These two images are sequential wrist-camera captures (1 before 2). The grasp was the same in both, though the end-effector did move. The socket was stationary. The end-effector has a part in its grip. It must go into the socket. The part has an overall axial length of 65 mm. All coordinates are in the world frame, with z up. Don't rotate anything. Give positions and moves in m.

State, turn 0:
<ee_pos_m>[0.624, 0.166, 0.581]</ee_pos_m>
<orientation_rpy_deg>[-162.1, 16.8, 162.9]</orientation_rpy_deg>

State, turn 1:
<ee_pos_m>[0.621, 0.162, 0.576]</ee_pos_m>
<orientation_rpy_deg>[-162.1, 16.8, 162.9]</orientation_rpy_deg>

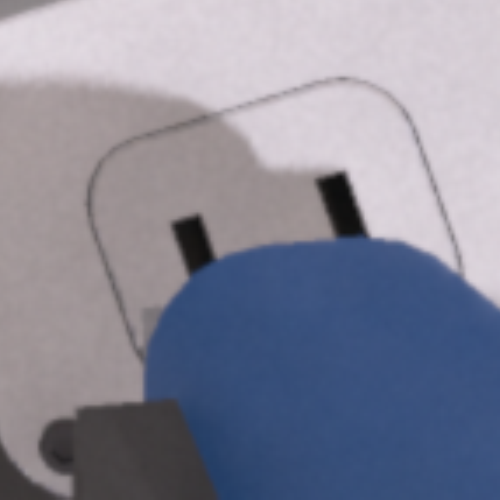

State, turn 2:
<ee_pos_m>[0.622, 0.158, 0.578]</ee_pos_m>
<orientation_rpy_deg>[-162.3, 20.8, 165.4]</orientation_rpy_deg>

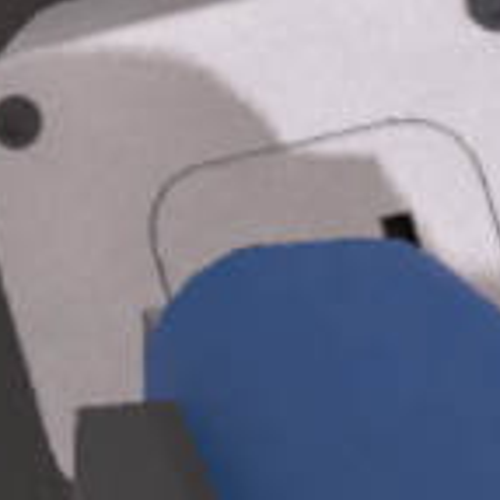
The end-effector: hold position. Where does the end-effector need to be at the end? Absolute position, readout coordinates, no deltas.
[0.622, 0.158, 0.578]

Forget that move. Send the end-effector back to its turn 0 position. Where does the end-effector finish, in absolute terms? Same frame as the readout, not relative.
[0.624, 0.166, 0.581]

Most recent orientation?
[-162.3, 20.8, 165.4]
